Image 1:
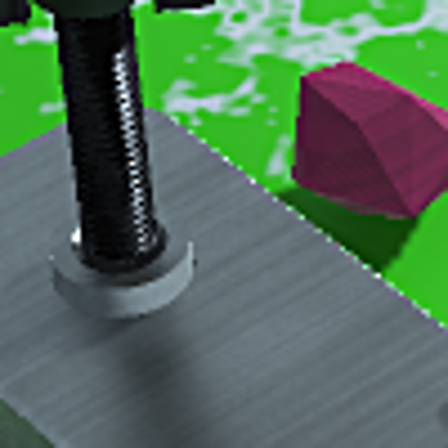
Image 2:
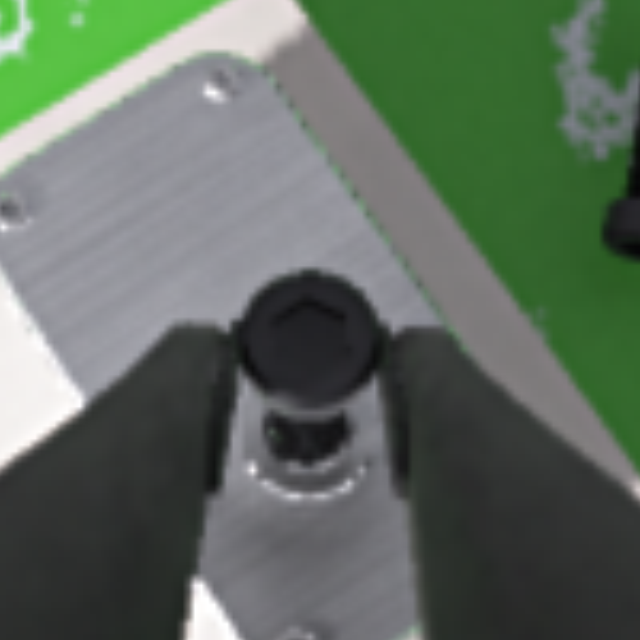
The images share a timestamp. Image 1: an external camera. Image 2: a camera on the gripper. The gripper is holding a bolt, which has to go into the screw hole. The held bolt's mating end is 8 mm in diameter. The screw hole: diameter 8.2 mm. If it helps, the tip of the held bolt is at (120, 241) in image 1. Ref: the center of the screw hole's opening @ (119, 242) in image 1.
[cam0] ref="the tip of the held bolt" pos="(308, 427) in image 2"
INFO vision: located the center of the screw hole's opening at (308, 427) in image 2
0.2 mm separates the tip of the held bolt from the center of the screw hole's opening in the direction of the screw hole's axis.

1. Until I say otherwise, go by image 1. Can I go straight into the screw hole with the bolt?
Yes. It's lined up and straight, so guide it straight in.

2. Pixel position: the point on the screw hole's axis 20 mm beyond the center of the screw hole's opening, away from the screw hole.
(101, 91)

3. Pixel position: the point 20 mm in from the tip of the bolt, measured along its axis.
(102, 90)

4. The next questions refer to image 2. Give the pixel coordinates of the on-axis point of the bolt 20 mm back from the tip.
(309, 385)

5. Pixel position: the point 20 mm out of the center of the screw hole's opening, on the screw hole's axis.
(309, 386)

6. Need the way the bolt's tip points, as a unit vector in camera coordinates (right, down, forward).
[0.03, 0.34, 0.94]

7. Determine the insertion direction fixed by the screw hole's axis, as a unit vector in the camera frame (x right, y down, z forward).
[0.03, 0.34, 0.94]

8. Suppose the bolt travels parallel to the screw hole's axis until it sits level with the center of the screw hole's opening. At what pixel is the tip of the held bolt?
(308, 427)

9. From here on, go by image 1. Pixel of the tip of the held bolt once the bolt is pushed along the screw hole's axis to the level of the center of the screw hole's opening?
(120, 242)

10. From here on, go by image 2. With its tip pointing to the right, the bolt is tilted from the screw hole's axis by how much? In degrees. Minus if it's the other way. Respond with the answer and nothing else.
0.0
